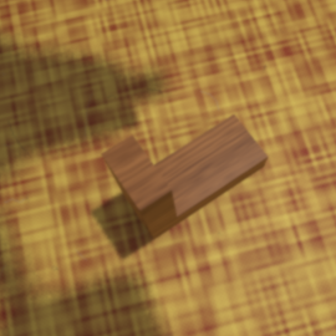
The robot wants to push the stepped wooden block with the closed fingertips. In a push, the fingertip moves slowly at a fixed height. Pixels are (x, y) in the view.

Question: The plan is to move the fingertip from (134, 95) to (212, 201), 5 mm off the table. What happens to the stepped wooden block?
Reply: It slides, and turns clockwise by about 55° (seen from above).

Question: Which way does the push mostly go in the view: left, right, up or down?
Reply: down
